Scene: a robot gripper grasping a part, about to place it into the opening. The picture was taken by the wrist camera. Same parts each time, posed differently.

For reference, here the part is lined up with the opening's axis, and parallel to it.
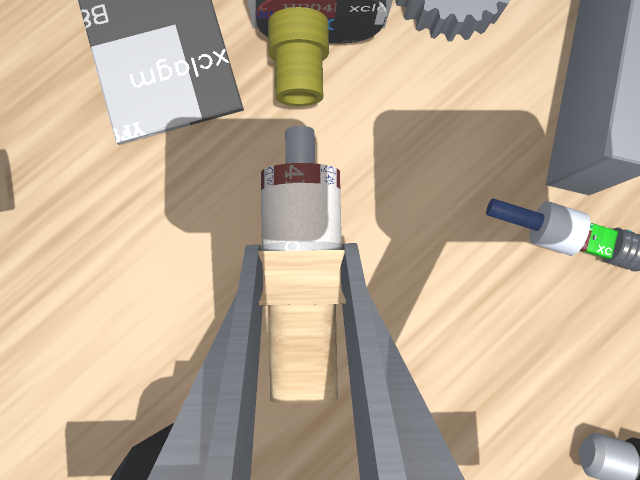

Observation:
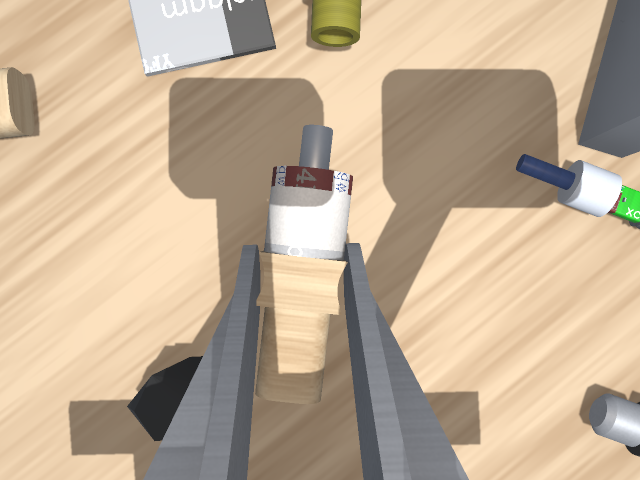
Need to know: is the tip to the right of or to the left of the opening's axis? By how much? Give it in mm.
left, 3.9 mm

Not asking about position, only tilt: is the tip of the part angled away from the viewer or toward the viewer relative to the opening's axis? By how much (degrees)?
toward, 4°

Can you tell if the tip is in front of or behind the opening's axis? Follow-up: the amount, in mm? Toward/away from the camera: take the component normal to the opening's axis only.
0.0 mm
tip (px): (318, 127)
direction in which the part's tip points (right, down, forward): [0.11, -0.99, -0.01]

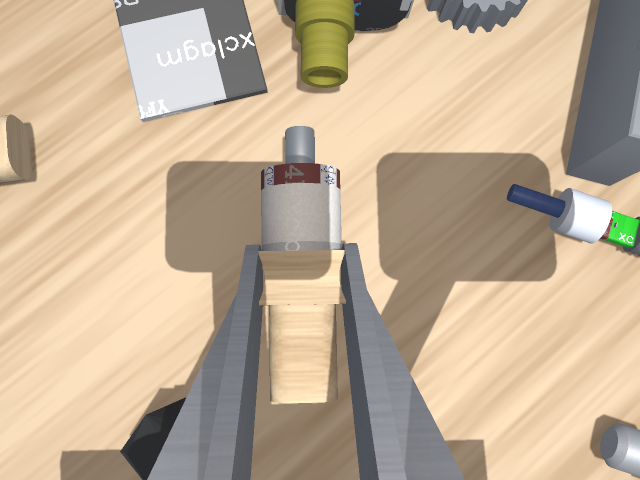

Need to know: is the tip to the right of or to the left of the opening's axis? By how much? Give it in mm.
left, 7.2 mm

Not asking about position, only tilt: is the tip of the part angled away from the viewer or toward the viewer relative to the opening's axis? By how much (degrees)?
toward, 3°

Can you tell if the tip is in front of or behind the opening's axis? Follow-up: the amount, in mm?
in front, 0.2 mm
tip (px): (299, 130)
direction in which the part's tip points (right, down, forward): [-0.02, -0.99, 0.12]

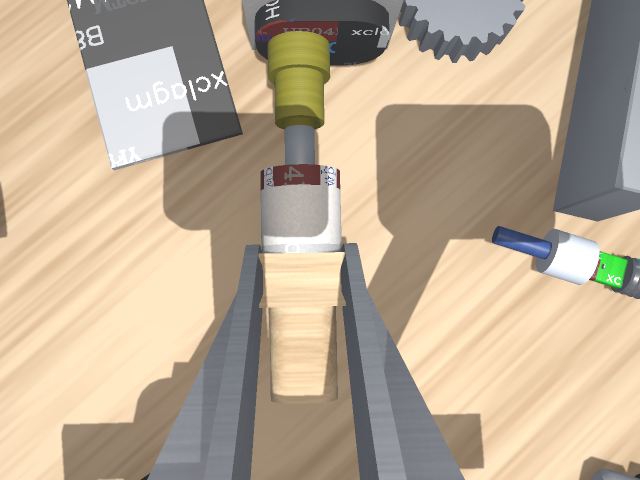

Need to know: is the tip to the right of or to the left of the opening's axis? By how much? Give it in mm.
left, 0.2 mm

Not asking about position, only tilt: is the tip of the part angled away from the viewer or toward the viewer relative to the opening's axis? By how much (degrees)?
toward, 3°

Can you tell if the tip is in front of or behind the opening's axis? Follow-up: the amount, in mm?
behind, 2.0 mm
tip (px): (299, 128)
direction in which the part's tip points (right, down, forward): [-0.02, -1.00, 0.07]

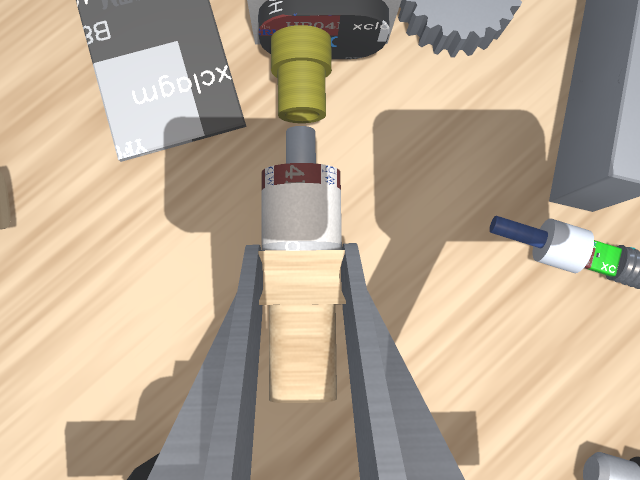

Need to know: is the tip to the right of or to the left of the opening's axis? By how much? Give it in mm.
left, 0.5 mm

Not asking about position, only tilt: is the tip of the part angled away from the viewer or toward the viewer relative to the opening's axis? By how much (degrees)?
0°

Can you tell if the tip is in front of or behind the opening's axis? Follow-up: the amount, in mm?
0.0 mm
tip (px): (300, 130)
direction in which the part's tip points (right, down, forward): [-0.01, -0.99, 0.12]
